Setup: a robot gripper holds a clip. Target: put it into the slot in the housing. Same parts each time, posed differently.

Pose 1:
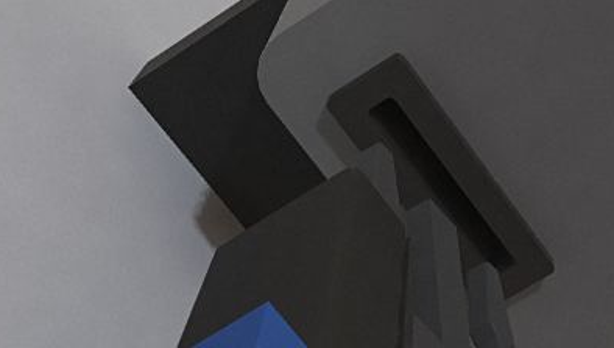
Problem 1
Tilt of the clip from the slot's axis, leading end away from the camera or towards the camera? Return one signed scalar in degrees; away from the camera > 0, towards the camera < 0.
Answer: -11
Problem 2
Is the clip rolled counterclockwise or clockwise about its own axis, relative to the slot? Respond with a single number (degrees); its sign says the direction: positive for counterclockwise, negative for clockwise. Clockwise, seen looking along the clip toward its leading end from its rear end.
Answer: 0
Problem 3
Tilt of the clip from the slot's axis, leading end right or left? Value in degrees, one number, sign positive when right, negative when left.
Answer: -4
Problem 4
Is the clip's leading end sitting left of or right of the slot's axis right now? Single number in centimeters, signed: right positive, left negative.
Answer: -0.18
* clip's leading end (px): [431, 217]
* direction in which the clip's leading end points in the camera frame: [-0.07, -0.46, 0.88]

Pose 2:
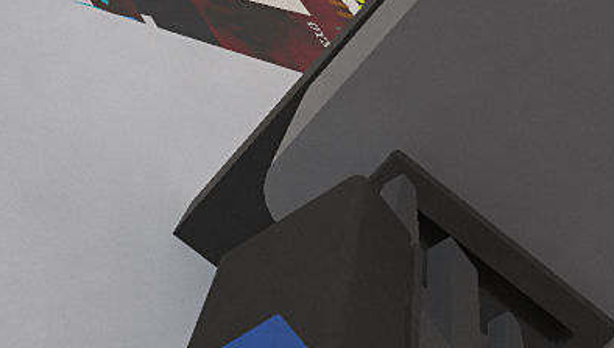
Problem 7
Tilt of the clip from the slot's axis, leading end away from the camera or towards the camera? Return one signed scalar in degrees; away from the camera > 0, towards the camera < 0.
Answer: -2
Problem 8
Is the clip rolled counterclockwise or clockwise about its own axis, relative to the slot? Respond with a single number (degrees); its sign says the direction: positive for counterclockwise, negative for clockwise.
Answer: -16
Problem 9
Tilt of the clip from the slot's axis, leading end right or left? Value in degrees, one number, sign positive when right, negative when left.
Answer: -2
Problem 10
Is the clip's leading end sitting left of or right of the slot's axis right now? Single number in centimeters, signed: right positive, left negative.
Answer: -0.40
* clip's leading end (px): [452, 258]
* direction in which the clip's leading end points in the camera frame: [0.00, -0.28, 0.96]

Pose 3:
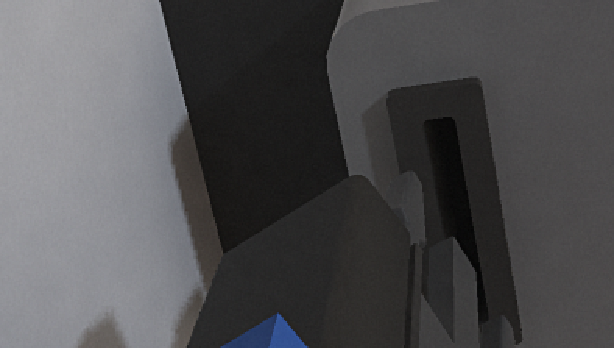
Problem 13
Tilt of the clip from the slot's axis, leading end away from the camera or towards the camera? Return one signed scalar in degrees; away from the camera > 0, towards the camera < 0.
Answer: -1
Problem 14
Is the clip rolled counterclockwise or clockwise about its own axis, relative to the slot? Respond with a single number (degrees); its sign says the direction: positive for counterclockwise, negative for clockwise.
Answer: 20
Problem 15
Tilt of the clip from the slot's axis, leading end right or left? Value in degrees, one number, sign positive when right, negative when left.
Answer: 0
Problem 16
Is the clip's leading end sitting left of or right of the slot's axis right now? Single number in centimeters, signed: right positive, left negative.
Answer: -0.07
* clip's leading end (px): [452, 258]
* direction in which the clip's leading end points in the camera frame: [0.00, -0.28, 0.96]

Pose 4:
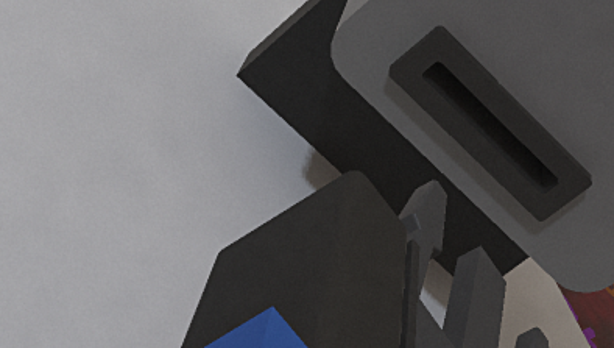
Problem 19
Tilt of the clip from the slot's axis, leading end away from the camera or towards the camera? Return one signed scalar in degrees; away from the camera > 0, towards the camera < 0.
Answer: 5
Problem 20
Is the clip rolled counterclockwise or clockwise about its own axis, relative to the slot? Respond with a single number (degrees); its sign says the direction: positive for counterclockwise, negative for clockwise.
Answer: -9
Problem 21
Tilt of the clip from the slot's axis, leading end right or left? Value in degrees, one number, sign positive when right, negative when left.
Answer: 4
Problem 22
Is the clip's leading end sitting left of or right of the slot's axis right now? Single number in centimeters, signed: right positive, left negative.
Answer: -0.09
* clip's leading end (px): [482, 268]
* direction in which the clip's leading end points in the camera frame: [0.13, -0.25, 0.96]

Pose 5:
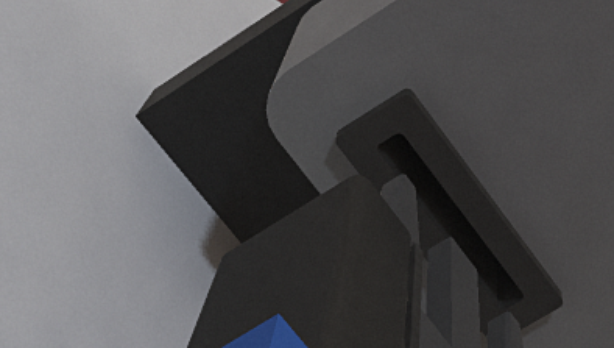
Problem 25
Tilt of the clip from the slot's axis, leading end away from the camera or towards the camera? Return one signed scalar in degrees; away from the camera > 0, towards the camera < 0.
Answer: 0
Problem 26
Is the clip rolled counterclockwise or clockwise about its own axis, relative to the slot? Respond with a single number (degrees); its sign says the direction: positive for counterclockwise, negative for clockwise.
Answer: 0
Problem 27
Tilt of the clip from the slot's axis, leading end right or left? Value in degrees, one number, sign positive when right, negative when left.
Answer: 0
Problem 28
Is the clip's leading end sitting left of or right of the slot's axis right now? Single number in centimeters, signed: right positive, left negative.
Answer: 0.00
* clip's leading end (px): [452, 258]
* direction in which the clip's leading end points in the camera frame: [0.00, -0.28, 0.96]

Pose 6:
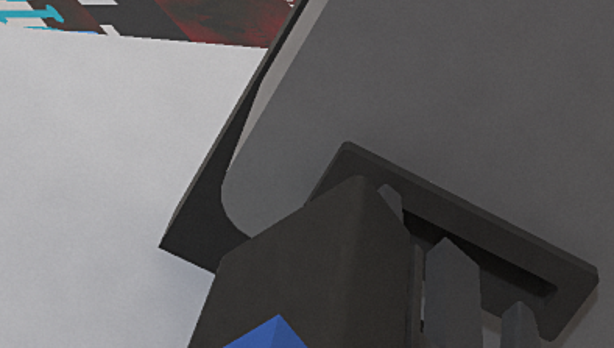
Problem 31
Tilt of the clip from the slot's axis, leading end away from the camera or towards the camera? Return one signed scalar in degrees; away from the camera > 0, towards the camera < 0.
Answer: 3
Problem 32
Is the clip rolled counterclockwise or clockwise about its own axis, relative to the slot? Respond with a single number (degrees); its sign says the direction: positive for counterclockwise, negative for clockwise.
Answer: -14
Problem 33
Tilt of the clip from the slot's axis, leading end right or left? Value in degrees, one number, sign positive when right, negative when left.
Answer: 0
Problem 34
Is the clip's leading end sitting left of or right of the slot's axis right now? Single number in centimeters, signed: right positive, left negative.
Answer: 0.00
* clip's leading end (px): [452, 257]
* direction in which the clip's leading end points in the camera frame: [0.00, -0.28, 0.96]
